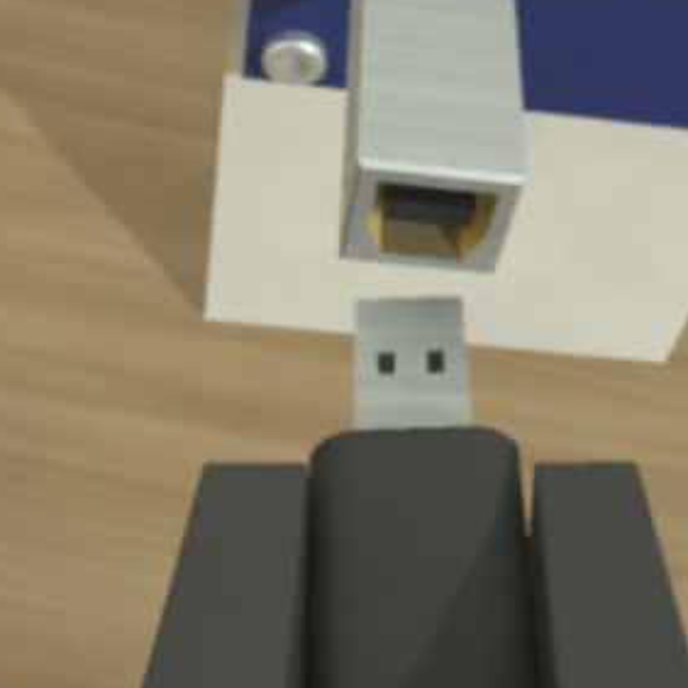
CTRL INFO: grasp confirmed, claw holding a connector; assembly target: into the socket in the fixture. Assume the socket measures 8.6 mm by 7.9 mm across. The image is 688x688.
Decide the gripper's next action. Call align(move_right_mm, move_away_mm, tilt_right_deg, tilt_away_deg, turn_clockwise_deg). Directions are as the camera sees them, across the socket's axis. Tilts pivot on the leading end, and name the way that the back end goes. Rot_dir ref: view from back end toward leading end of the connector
align(1.5, -10.3, -2, -3, 10)
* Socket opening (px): (429, 222)
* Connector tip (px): (408, 322)
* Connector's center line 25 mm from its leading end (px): (421, 655)
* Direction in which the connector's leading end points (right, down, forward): [-0.04, -0.76, 0.65]
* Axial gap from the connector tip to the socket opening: 1.3 mm
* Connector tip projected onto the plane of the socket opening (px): (408, 307)
